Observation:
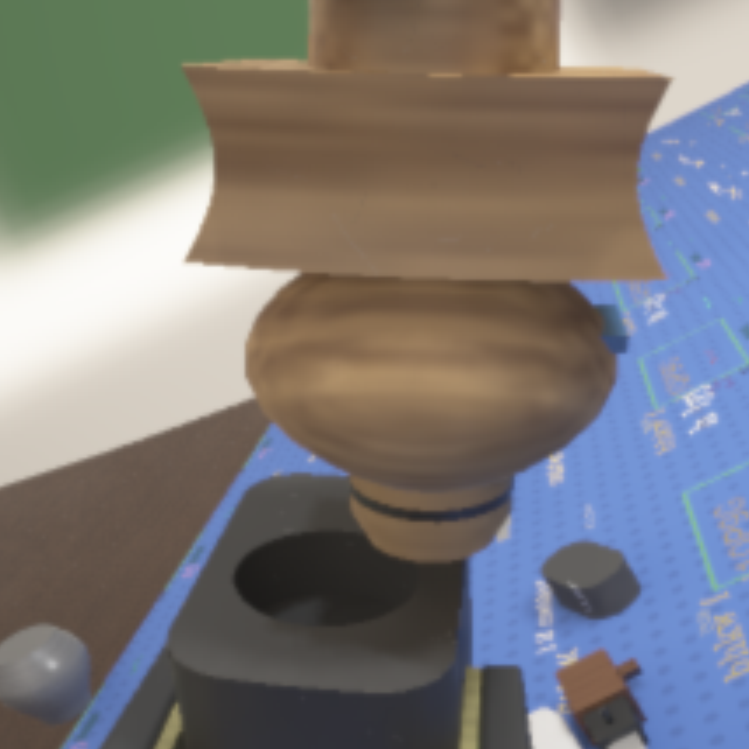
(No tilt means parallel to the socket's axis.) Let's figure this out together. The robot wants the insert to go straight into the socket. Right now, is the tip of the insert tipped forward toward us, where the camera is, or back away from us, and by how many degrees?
Forward toward us, 2 degrees.

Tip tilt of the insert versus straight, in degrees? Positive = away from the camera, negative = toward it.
-2°

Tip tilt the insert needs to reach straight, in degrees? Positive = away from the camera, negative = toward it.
+2°

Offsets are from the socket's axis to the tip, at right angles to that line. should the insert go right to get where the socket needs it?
no

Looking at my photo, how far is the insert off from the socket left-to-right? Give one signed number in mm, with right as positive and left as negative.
+12.3 mm

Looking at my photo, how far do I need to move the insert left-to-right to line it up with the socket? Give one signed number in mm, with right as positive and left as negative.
-12.3 mm

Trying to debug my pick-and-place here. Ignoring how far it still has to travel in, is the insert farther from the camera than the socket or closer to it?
Farther

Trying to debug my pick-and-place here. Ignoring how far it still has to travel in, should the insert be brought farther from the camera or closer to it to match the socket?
Closer

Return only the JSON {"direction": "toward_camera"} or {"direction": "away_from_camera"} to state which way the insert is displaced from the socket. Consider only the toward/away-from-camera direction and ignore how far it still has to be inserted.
{"direction": "away_from_camera"}
